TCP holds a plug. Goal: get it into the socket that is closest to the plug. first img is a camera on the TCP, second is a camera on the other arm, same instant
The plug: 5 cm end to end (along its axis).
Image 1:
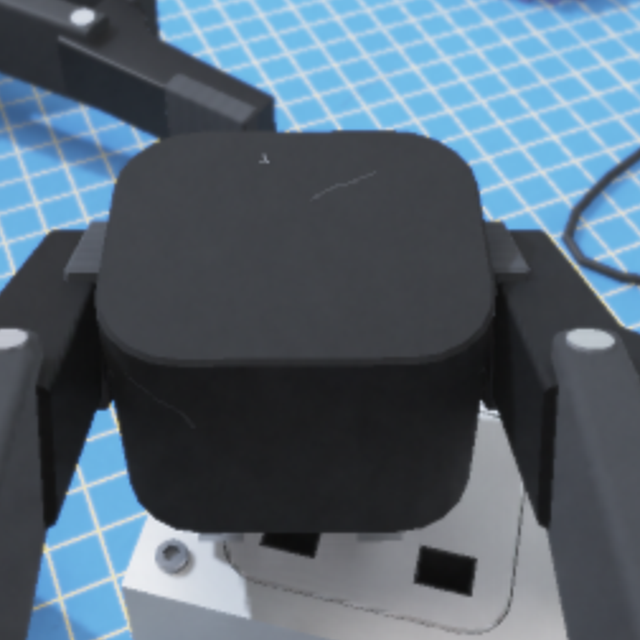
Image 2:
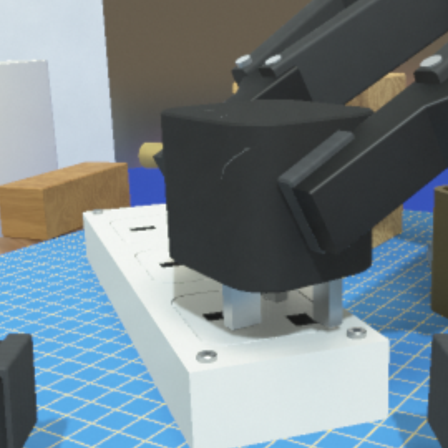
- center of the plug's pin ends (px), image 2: [268, 319]
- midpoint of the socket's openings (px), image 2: [250, 311]
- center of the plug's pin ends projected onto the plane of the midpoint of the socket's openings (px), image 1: [300, 477]
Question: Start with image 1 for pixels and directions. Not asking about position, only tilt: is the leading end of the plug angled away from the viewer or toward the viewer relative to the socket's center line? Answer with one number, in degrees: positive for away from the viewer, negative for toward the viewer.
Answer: 0
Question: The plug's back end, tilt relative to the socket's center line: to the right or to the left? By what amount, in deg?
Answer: left, 1°
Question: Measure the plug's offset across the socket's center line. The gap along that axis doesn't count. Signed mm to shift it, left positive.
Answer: -12 mm
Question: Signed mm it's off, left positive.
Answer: 12 mm
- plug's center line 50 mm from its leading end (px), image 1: [295, 235]
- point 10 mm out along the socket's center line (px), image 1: [384, 454]
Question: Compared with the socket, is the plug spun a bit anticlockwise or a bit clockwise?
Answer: anticlockwise
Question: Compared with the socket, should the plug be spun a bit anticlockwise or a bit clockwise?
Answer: clockwise
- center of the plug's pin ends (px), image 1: [300, 470]
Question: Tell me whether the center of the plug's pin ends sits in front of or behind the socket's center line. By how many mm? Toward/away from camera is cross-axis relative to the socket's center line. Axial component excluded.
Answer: behind, 2 mm
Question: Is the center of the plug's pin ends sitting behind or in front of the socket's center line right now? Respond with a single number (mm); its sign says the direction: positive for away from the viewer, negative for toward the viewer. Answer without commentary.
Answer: 2
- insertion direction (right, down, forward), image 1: [0.00, 0.75, 0.66]
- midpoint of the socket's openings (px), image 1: [381, 492]
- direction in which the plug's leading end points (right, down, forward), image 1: [0.01, 0.75, 0.66]
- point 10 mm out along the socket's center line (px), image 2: [249, 274]
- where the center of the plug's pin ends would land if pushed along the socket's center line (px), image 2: [268, 326]
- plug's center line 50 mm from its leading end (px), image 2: [263, 111]
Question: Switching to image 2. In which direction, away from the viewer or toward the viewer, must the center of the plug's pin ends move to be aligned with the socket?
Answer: away
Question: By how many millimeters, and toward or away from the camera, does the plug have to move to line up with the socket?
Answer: 11 mm away from the camera.
